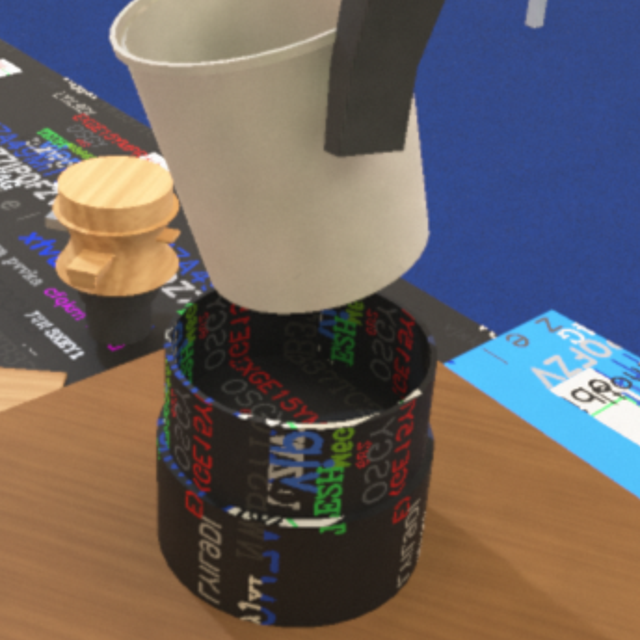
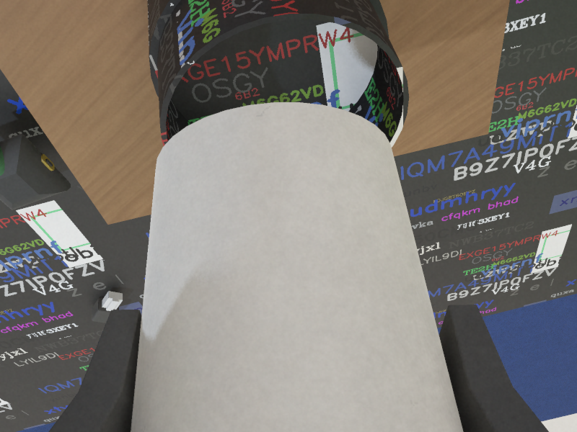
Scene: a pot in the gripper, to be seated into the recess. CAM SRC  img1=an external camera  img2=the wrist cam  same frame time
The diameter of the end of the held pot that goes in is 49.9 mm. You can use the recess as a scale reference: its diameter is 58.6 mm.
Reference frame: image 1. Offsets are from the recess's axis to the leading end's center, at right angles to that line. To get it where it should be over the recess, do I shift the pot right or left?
left
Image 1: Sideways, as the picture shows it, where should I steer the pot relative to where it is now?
Further left
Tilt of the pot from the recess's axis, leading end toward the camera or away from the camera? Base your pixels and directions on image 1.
Away
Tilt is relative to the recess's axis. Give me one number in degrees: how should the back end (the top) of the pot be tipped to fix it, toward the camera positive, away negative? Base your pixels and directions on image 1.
-3°
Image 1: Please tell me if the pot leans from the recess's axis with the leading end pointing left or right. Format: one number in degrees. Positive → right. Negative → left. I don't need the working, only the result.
+15
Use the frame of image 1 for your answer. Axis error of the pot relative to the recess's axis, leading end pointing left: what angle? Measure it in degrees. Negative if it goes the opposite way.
-15
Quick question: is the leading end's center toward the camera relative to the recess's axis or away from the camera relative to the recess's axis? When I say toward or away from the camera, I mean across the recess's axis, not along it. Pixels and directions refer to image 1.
Away
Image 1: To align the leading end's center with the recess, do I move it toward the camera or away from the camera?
Toward
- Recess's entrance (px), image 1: [300, 343]
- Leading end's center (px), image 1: [316, 245]
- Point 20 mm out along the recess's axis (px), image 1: [305, 266]
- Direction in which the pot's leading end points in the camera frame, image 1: [0.25, 0.82, 0.51]
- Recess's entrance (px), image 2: [287, 126]
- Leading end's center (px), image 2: [275, 172]
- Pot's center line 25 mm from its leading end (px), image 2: [283, 283]
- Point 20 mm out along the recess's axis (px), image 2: [302, 185]
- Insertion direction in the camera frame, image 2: [-0.17, -0.76, 0.62]
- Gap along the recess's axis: 21 mm
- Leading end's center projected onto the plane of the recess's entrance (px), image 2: [261, 109]
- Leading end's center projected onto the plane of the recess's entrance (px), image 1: [311, 322]
